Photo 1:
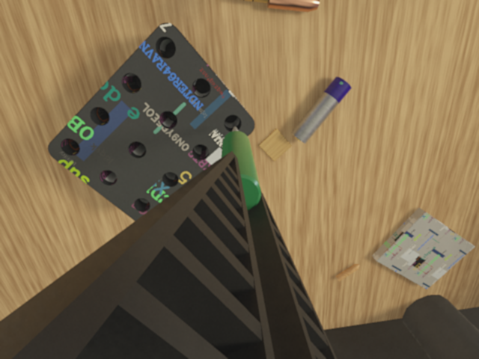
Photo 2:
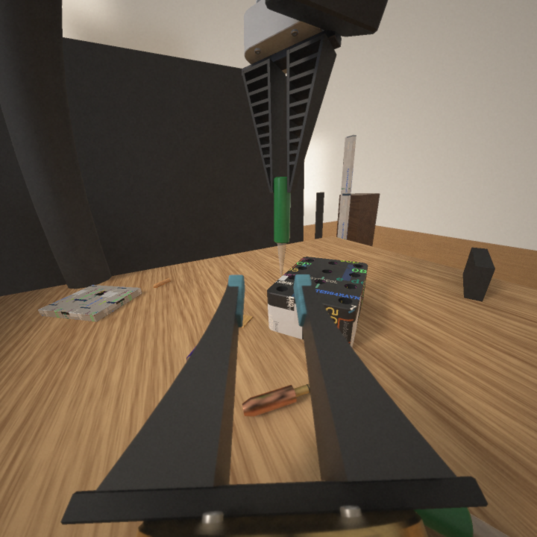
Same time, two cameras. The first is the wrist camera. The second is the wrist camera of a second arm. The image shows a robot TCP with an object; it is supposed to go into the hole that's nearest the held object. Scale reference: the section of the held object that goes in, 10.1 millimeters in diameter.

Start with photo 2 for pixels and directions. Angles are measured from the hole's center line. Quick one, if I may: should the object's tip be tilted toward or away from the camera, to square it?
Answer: Away
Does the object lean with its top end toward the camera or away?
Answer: away
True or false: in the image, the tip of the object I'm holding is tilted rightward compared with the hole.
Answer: False
